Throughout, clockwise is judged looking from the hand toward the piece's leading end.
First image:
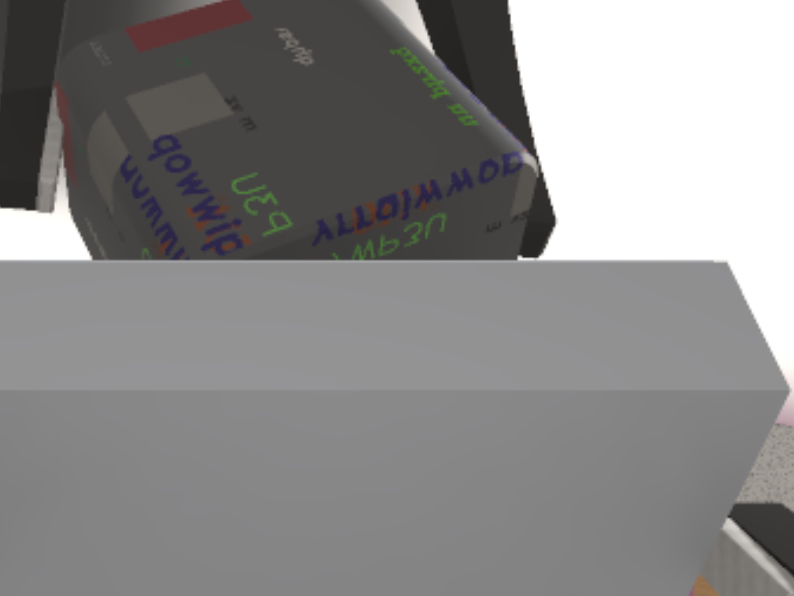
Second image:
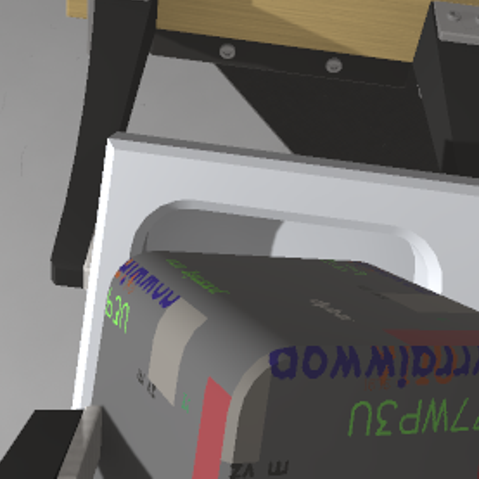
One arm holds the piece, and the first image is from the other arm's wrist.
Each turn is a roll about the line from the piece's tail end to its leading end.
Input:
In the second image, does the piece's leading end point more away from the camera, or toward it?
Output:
away
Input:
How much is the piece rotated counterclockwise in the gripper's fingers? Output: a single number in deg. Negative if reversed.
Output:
-9.3
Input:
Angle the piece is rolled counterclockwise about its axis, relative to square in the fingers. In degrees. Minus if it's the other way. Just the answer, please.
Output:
-9.3
